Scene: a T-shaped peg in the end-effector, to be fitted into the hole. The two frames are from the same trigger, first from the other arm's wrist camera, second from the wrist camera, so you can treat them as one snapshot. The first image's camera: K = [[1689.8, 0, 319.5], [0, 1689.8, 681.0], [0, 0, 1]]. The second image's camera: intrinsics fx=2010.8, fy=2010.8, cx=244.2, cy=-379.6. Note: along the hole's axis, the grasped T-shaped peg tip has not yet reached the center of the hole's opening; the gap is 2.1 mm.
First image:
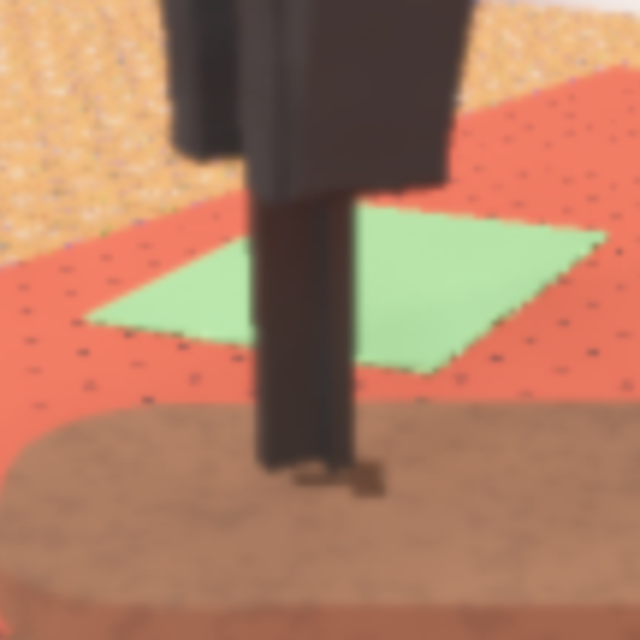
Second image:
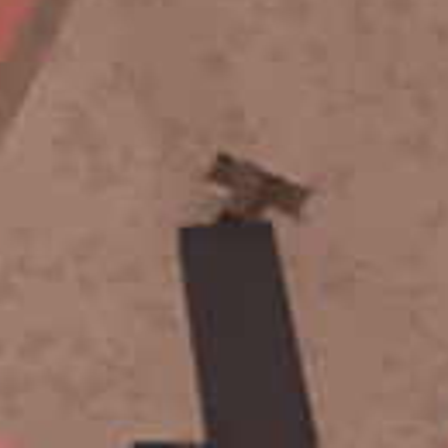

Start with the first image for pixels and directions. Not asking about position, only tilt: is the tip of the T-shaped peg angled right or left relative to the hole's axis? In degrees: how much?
0°
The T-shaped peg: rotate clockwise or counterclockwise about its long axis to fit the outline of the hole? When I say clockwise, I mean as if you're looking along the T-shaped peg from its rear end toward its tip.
clockwise
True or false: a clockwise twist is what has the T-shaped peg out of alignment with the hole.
False
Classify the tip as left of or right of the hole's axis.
left
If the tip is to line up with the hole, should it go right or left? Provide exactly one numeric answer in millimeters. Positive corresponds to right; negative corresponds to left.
+3.7
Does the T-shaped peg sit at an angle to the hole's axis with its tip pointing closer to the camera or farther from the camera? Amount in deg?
farther, 10°
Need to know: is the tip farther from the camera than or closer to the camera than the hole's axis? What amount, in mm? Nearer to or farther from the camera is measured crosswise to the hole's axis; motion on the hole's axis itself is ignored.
0.0 mm
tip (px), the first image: (300, 457)
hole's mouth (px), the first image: (339, 477)
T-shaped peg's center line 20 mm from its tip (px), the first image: (296, 263)
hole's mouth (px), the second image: (244, 212)
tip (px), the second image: (224, 260)
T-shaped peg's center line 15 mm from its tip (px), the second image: (246, 391)
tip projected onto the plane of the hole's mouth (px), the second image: (225, 245)
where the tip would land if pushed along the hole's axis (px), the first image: (300, 477)
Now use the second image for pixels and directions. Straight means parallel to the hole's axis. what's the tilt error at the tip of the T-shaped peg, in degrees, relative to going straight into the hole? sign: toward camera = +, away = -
+4°
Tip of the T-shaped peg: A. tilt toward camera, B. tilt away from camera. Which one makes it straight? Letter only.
B
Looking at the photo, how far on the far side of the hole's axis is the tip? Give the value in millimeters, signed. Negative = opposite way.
+3.4
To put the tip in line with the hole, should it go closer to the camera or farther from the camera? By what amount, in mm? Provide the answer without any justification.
closer, 3.4 mm
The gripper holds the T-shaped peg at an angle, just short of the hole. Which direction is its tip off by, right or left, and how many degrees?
Left, 9 degrees
